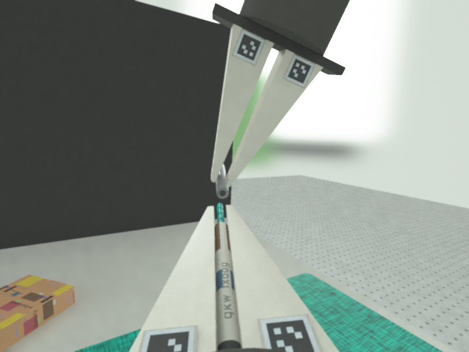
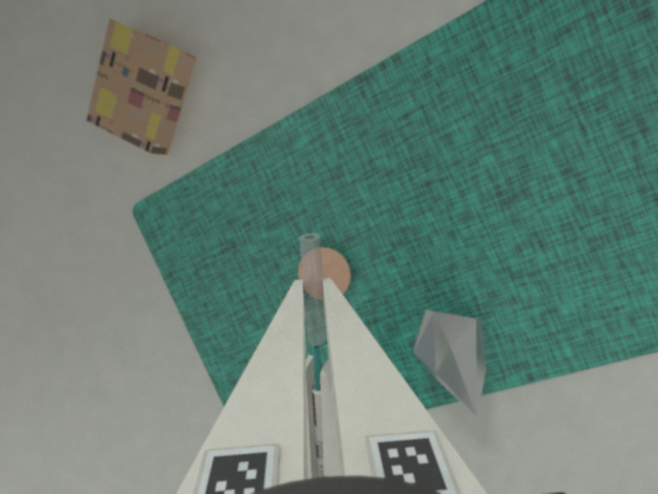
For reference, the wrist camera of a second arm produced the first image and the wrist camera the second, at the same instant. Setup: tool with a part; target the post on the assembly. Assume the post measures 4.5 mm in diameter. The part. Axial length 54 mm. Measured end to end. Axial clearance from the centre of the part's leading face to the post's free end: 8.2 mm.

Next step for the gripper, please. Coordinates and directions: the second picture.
Shift the part 5.7 mm away from the camera. Then push it straight on.
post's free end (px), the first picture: [219, 205]
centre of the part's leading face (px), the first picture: [222, 193]
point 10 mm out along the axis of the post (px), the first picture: [219, 198]
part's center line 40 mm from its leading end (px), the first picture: [220, 173]
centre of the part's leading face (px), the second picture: [316, 340]
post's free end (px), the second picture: [316, 346]
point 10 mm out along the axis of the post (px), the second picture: [315, 330]
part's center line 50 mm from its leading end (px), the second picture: [310, 245]
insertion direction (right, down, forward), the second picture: [0.04, 0.92, 0.40]
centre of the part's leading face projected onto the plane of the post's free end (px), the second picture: [317, 353]
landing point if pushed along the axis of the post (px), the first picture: [223, 198]
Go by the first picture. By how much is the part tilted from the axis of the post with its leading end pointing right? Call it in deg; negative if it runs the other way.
1
